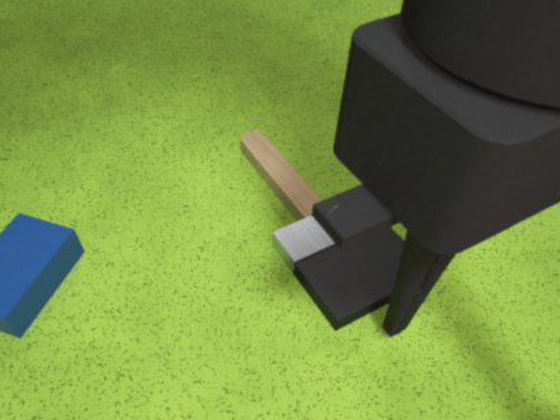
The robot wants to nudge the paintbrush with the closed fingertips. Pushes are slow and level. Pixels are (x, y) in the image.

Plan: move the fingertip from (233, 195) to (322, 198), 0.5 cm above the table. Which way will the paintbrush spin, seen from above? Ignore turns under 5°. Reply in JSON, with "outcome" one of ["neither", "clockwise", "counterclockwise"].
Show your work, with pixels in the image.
In the image, it goes mostly right.
The center of mass is at (325, 229).
The push's line passes above the center of mass.
Pushing right, above the center of mass, turns it clockwise.
Answer: {"outcome": "clockwise"}
